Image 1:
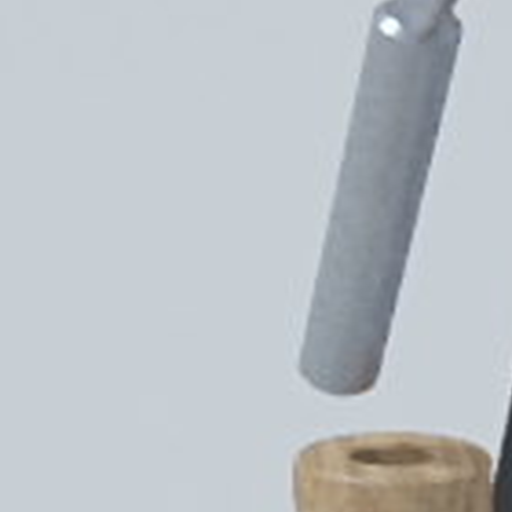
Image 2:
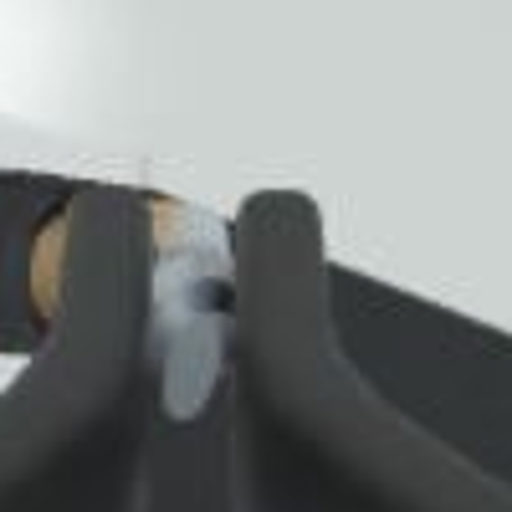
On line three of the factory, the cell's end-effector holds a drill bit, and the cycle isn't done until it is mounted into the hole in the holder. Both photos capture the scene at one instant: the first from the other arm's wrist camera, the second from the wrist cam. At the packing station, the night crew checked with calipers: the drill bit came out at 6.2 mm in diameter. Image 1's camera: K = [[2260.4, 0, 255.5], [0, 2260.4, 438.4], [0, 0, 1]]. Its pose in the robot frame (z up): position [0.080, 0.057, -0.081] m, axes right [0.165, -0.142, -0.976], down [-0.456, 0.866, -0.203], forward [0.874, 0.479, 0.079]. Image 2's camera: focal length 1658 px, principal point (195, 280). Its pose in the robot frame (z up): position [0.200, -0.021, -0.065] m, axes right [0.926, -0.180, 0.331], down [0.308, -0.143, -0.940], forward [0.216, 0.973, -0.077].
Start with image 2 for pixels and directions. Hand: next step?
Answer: Tilt the drill bit's tail end 7 degrees toward the top of the picture and 26 degrees away from the viewer, pivoting on its leading end. Move the drill bit 4.4 mm toward the bottom of the picture and 0.5 mm away from the viewer. Then slide it straight in.
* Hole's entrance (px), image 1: (392, 454)
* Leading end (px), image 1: (336, 376)
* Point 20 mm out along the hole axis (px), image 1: (393, 195)
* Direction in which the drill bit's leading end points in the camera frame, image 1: [-0.16, 0.76, 0.63]
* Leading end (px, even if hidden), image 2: (194, 234)
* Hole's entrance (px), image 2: (168, 278)
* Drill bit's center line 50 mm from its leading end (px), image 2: (193, 312)
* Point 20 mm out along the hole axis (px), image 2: (265, 285)
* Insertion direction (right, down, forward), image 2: [-0.45, -0.03, 0.89]
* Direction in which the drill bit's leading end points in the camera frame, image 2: [0.00, -0.13, 0.99]
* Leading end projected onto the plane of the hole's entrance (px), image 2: (165, 234)
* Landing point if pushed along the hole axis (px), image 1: (336, 457)

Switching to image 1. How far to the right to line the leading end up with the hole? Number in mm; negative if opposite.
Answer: 4.3
